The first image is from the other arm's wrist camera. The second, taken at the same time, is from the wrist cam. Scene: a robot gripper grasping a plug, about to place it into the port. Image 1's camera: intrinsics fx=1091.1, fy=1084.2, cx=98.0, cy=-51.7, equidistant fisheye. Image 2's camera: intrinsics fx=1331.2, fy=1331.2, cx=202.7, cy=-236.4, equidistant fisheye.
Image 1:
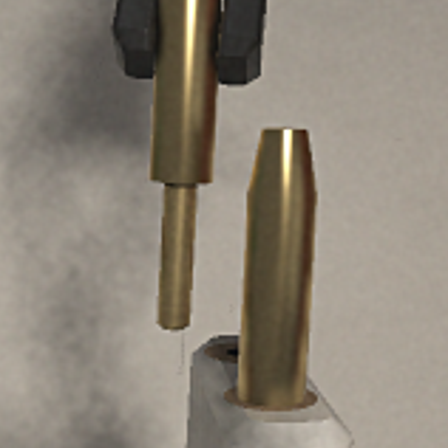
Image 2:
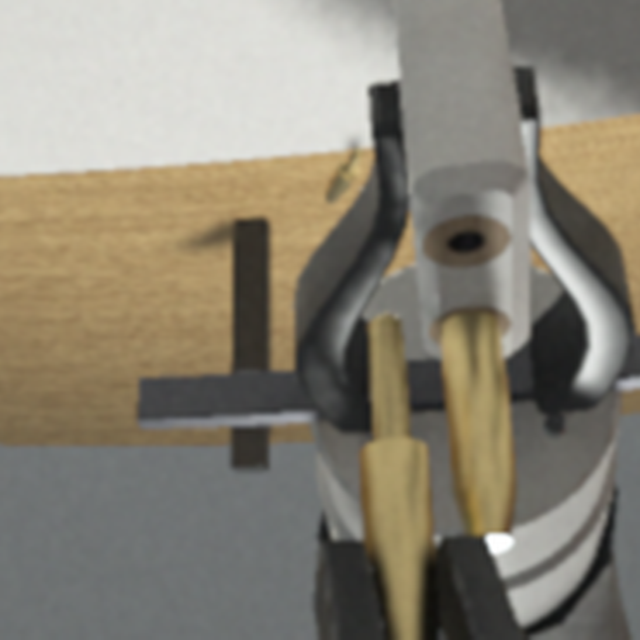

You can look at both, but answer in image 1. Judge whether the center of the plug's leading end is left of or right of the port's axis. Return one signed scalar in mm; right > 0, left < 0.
-9.0
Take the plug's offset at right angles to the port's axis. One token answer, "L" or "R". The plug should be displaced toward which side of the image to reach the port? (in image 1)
R
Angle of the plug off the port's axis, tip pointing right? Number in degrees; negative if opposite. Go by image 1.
-1
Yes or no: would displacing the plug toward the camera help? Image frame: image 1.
No
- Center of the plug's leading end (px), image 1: (173, 327)
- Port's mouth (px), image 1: (245, 353)
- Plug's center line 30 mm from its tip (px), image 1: (185, 80)
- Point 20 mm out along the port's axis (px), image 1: (253, 200)
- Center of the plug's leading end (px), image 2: (385, 320)
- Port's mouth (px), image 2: (466, 242)
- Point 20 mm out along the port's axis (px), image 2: (481, 389)
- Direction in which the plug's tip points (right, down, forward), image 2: [0.04, -0.54, 0.84]
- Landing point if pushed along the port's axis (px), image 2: (383, 284)
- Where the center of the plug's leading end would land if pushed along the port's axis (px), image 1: (171, 368)
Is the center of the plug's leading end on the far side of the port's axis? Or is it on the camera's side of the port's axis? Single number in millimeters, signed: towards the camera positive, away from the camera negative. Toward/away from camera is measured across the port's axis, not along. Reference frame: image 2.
-7.2
